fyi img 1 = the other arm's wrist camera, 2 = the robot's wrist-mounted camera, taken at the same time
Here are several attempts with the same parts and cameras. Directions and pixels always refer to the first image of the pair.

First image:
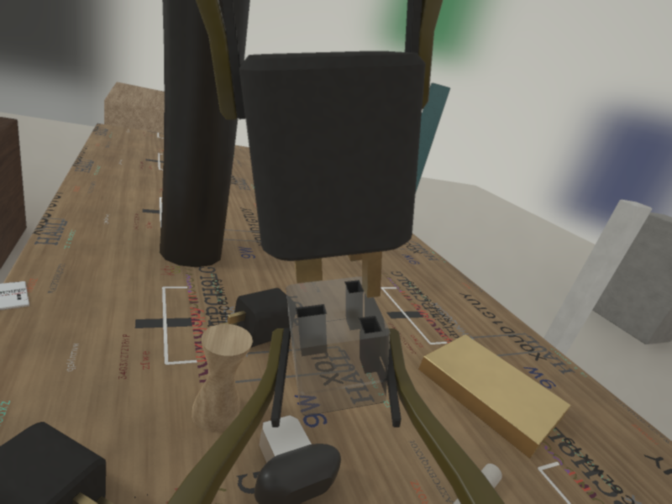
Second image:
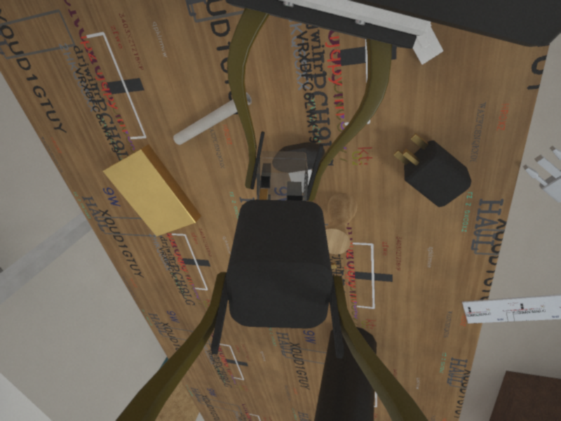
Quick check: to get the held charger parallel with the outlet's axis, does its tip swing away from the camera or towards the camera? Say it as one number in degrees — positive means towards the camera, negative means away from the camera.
0.0

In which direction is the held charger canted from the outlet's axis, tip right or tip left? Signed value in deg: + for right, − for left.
0.0

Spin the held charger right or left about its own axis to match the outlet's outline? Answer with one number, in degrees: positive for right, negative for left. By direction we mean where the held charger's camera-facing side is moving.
0.0

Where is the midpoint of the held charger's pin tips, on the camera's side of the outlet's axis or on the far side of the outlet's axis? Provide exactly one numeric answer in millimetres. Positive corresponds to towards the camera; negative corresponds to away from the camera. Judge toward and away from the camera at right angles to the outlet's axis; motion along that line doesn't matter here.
0.0

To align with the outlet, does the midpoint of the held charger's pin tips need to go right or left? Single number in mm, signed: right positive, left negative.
0.0

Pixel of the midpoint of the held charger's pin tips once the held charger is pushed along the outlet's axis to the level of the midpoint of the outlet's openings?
(333, 307)

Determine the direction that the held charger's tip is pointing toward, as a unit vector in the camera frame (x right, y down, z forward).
[0.02, 0.88, 0.47]

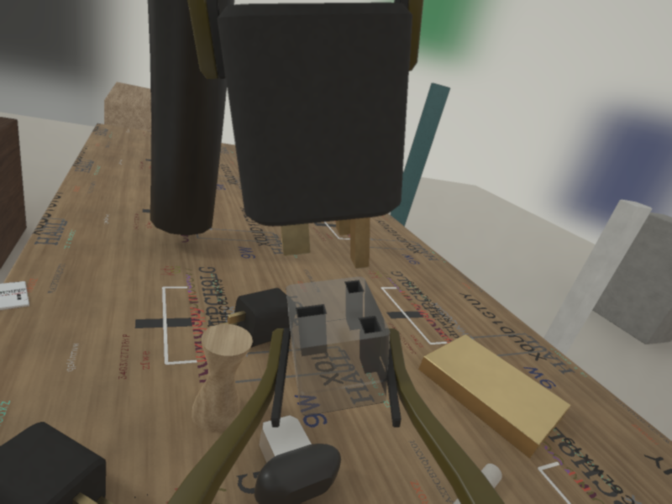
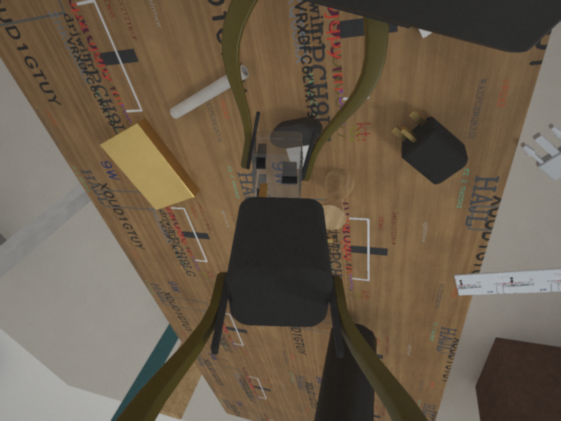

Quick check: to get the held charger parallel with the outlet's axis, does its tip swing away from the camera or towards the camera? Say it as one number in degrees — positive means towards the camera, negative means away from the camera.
0.0

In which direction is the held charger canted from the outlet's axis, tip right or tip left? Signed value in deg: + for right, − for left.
0.0

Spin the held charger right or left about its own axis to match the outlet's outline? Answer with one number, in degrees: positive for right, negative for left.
-0.3

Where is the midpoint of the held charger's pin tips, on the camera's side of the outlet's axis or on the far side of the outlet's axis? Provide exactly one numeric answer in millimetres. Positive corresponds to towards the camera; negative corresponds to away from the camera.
-1.0

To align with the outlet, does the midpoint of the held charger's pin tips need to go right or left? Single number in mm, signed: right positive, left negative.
3.4

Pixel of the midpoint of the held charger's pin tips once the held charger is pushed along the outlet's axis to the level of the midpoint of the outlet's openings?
(323, 306)

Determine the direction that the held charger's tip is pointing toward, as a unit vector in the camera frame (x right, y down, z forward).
[0.02, 0.88, 0.47]

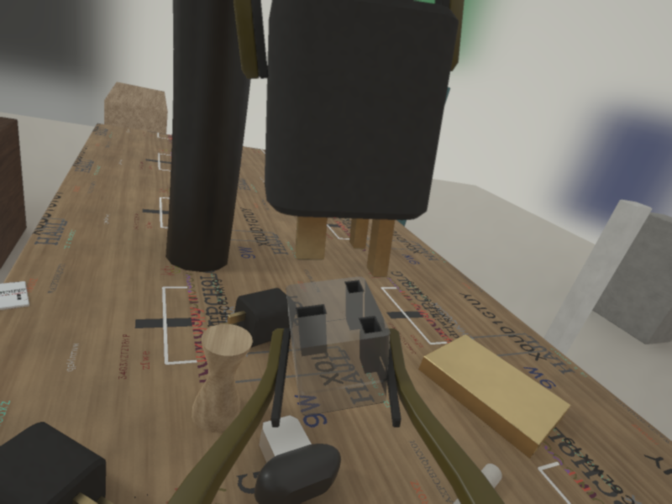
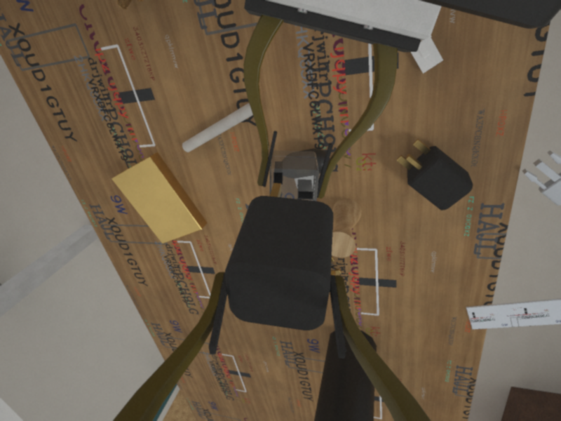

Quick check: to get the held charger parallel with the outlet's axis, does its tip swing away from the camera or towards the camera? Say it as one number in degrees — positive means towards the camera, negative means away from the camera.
-8.4

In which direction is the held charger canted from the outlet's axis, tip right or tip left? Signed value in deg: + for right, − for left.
-6.3

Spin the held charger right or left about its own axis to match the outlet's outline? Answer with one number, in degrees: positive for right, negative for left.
0.0

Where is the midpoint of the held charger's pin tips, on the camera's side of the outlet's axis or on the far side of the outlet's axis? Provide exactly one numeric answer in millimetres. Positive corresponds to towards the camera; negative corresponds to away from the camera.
5.3

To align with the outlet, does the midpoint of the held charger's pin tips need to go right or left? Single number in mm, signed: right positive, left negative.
-0.8

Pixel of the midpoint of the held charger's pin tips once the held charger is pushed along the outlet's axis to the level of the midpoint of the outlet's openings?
(336, 317)

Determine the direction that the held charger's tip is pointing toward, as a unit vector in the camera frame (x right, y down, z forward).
[-0.09, 0.94, 0.34]

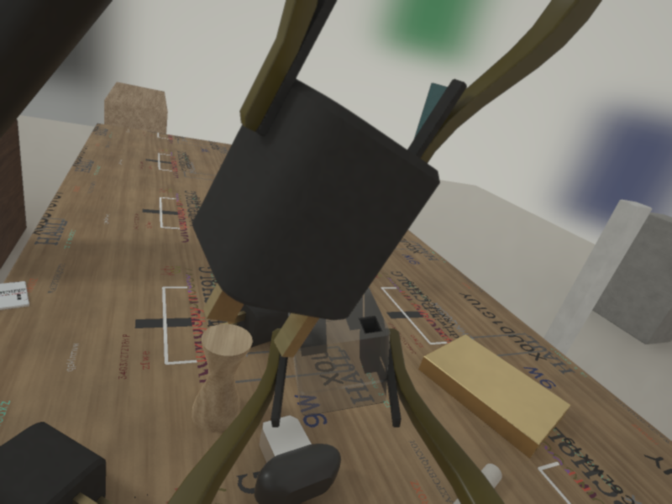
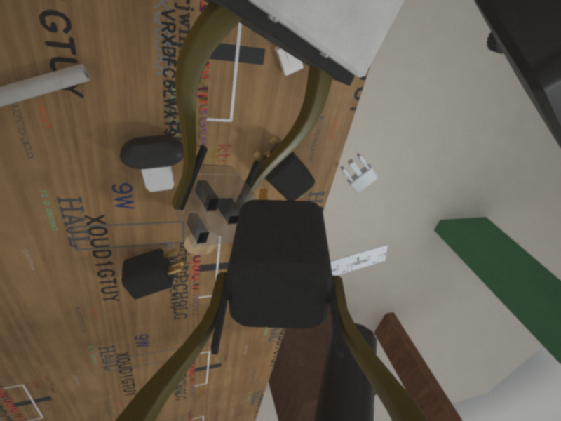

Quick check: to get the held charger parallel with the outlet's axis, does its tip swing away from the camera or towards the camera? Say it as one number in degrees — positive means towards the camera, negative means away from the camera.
-4.1

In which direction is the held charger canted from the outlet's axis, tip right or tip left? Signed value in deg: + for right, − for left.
-33.5

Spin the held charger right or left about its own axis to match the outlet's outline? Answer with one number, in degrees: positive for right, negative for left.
-19.8

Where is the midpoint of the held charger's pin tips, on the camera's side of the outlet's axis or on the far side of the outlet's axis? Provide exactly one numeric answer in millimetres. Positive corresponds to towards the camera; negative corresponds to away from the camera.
12.1

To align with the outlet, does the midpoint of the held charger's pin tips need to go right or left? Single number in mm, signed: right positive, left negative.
28.2

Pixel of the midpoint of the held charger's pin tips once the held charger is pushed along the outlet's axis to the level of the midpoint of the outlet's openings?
(245, 342)

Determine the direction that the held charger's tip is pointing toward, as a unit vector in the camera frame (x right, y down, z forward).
[-0.52, 0.81, 0.27]
